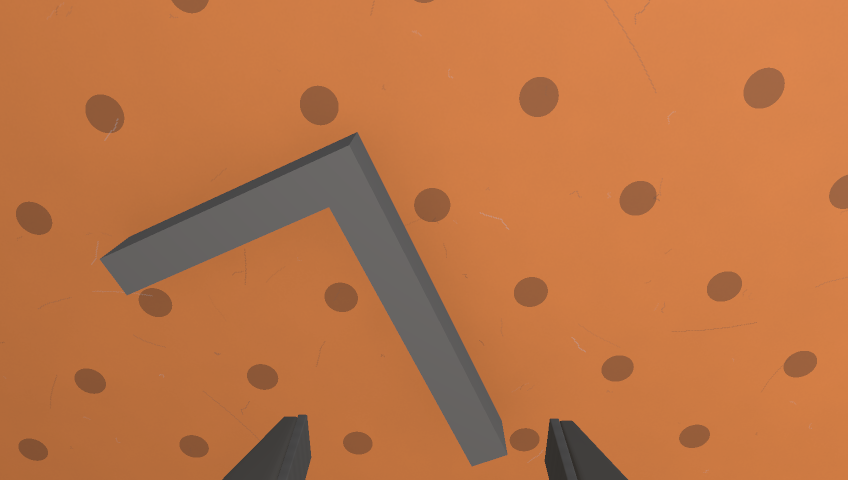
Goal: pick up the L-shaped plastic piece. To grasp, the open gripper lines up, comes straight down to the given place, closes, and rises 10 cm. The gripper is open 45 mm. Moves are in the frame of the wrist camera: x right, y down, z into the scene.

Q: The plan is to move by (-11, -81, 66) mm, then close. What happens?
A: The fingers miss it, and close on air.
